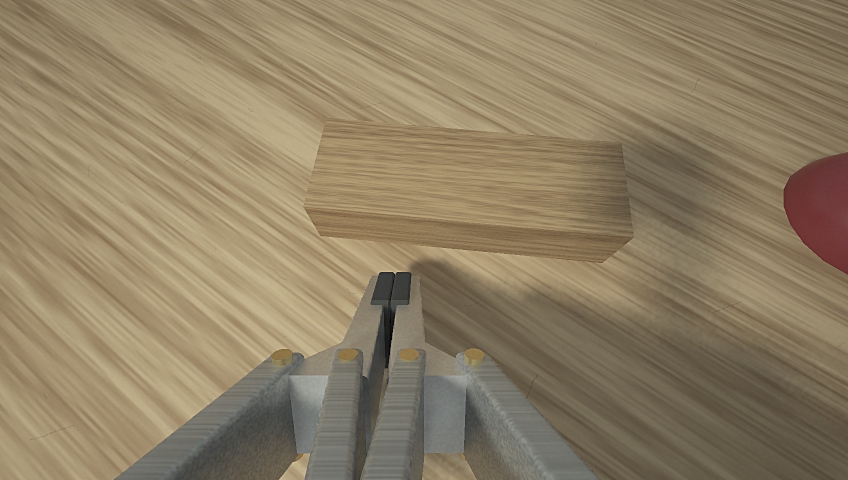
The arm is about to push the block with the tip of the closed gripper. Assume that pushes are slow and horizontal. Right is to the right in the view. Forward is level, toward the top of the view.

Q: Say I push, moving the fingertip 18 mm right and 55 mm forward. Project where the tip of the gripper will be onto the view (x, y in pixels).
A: (440, 178)

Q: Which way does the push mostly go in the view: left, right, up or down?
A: up

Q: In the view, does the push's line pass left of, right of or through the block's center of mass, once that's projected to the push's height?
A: Left of it

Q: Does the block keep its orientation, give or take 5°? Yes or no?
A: No
